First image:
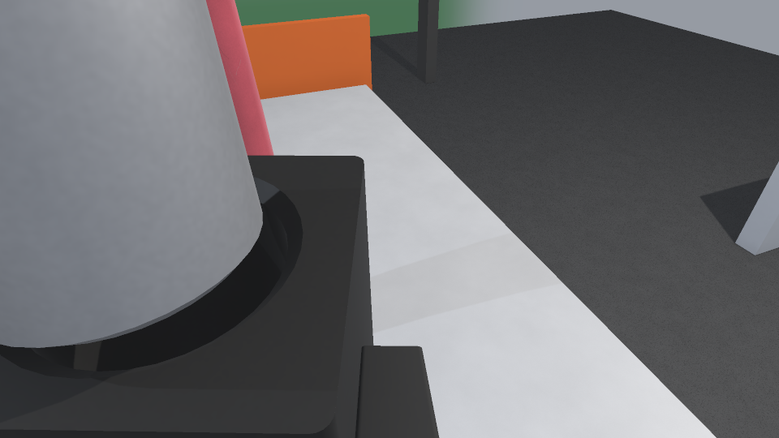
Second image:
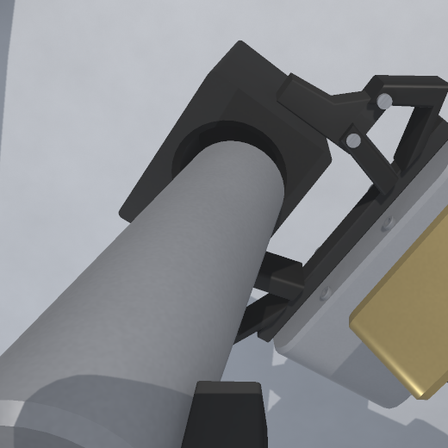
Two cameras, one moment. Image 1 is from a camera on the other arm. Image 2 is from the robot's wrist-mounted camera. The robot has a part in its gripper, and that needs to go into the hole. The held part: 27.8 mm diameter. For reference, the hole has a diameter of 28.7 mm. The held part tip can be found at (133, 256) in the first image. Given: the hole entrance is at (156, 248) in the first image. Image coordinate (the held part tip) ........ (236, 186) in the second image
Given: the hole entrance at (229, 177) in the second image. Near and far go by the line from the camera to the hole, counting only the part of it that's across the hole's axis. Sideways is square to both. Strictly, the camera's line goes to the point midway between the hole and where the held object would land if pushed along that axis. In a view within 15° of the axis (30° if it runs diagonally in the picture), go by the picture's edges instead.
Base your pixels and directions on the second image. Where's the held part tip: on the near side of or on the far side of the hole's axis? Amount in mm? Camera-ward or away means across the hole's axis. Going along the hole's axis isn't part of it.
1.6 mm to the far side

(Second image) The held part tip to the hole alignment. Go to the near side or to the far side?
near side

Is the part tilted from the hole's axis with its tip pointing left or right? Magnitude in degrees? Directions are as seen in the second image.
7° right

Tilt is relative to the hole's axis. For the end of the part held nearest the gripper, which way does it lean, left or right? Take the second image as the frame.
left

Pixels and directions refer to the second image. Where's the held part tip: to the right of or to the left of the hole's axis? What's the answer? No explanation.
right
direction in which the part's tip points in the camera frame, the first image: [0.08, 0.84, 0.54]
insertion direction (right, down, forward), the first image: [0.01, 0.78, 0.63]
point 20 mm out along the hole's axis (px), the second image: (221, 204)
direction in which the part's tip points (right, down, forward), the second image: [0.07, -0.44, 0.90]
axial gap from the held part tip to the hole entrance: 1.7 mm
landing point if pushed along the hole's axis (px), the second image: (237, 184)
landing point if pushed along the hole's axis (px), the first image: (138, 267)

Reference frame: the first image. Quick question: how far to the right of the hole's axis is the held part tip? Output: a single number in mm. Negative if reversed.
-2.4
